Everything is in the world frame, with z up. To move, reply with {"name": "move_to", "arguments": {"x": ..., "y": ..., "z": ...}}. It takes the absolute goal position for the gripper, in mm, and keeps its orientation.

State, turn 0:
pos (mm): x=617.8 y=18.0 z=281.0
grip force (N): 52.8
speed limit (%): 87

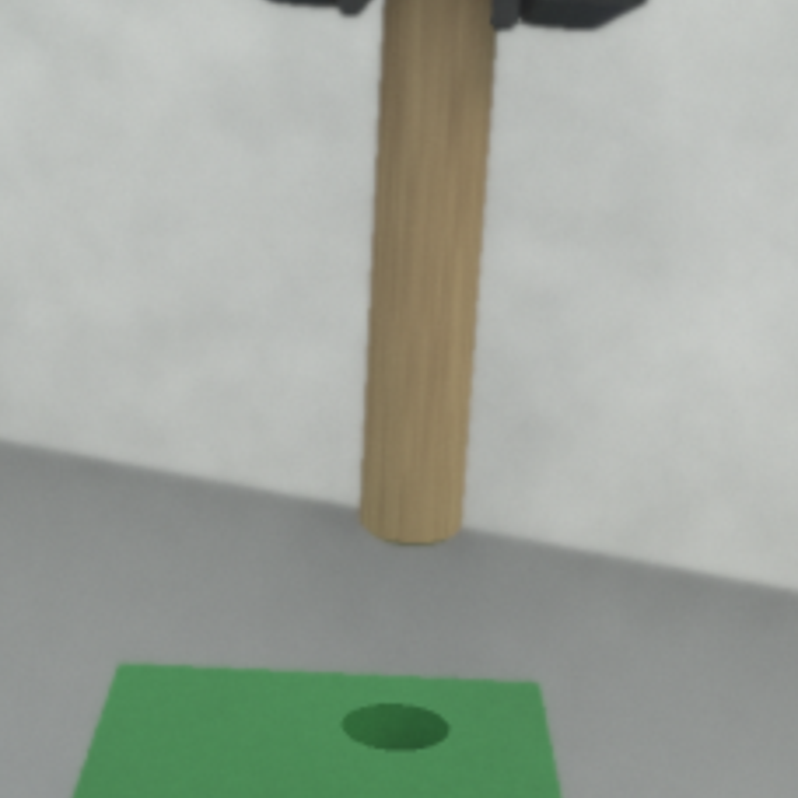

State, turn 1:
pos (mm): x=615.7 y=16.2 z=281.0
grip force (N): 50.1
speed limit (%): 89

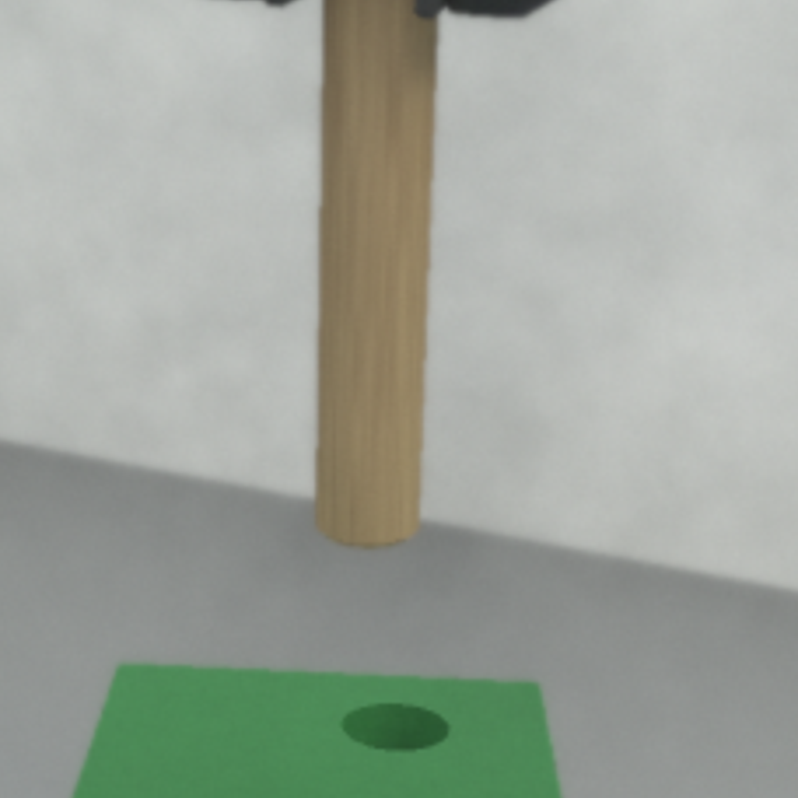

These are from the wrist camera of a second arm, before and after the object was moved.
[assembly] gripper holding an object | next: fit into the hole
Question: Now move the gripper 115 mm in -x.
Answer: {"name": "move_to", "arguments": {"x": 500.7, "y": 16.2, "z": 281.0}}
